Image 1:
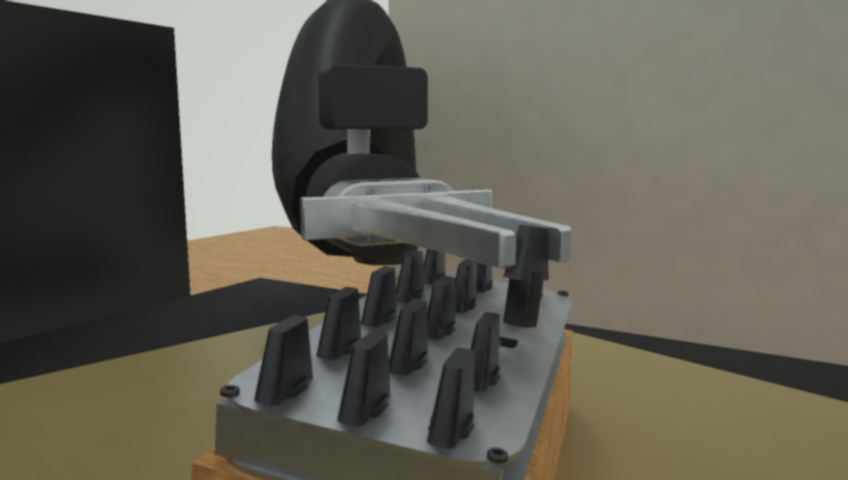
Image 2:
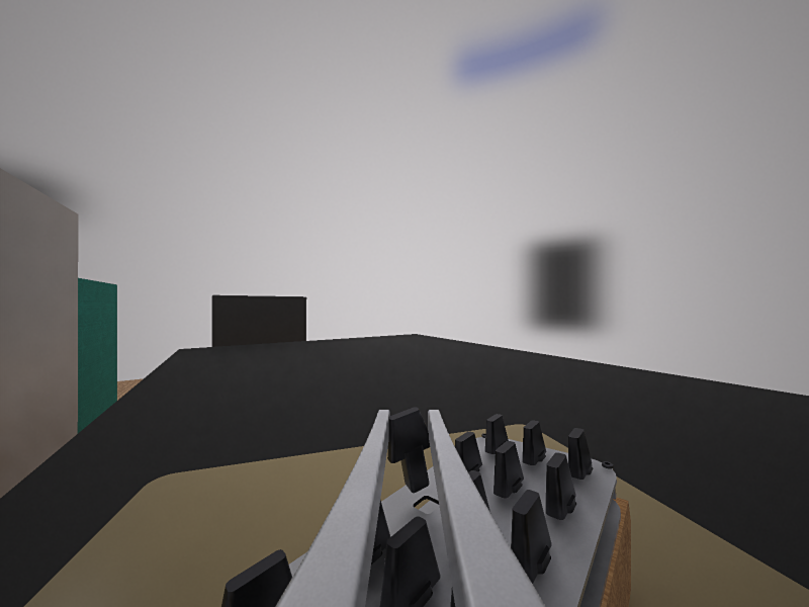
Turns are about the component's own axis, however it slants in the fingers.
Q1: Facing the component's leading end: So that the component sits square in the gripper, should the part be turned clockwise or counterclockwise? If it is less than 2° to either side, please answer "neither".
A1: counterclockwise
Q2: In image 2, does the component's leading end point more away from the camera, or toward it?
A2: away
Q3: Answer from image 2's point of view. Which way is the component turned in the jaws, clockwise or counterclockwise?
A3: counterclockwise
